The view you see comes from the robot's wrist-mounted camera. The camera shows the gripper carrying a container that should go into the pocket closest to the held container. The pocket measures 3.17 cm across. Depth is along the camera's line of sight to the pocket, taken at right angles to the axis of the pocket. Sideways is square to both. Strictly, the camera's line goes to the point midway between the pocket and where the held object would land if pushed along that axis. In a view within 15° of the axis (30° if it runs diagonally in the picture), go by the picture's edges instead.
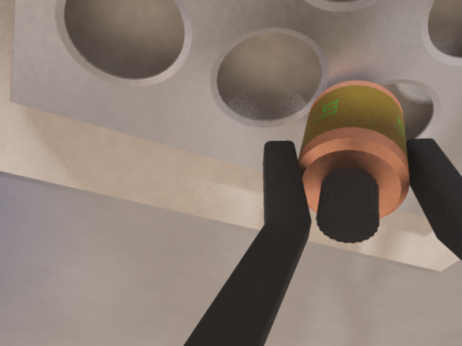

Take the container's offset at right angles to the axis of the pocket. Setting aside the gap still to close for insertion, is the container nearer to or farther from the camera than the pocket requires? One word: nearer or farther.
nearer
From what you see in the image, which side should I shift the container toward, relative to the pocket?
The right
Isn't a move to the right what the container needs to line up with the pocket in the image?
Yes
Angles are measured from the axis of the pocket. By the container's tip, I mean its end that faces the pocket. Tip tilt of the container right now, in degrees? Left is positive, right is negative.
-10.9°
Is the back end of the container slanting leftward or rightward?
It slants leftward.
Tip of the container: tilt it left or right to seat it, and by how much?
Left by 10.9°
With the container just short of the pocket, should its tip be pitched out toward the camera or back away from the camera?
Out toward the camera
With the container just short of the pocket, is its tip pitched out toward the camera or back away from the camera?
Back away from the camera
